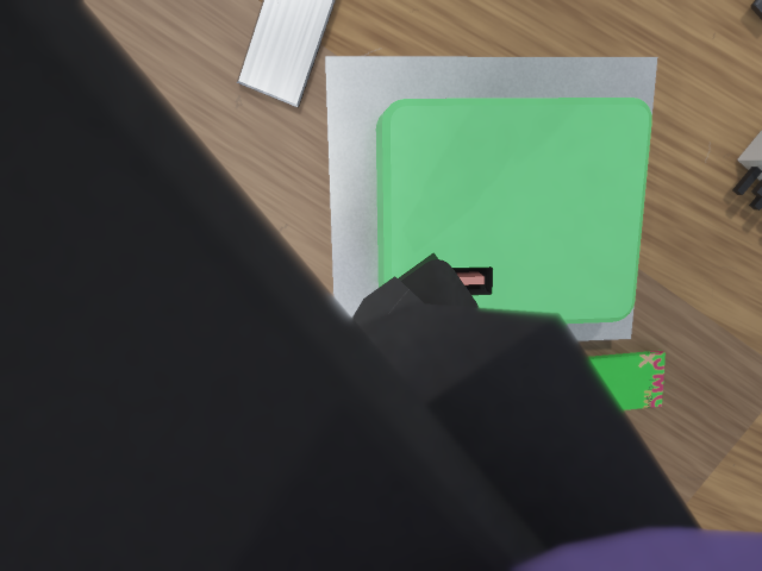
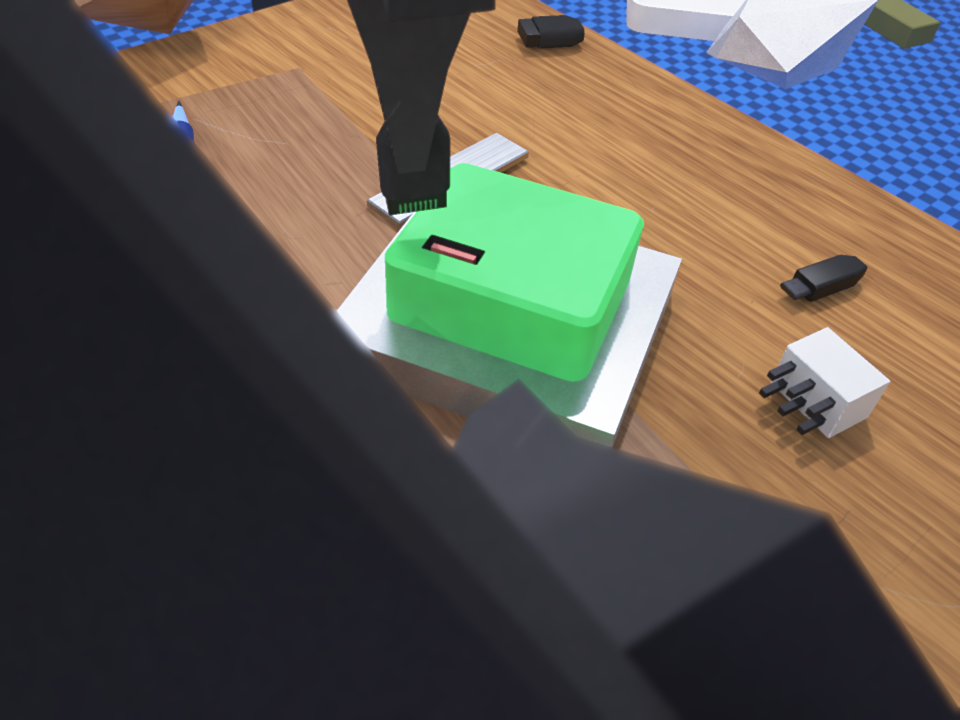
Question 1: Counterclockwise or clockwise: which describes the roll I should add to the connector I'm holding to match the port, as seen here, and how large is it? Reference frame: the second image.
Clockwise, 36°.

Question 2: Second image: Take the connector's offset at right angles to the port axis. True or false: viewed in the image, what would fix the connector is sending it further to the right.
True

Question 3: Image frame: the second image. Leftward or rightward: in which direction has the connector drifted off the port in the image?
Leftward

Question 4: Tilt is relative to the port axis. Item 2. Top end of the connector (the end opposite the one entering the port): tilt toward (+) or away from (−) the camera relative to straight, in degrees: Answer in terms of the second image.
7°

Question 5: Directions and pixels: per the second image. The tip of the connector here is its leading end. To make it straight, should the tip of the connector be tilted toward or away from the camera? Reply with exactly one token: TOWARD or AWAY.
TOWARD

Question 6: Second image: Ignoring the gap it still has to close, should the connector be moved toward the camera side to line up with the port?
Yes

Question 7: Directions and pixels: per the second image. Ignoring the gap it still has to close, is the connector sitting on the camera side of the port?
No

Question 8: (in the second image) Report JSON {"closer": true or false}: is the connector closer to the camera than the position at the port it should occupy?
{"closer": false}
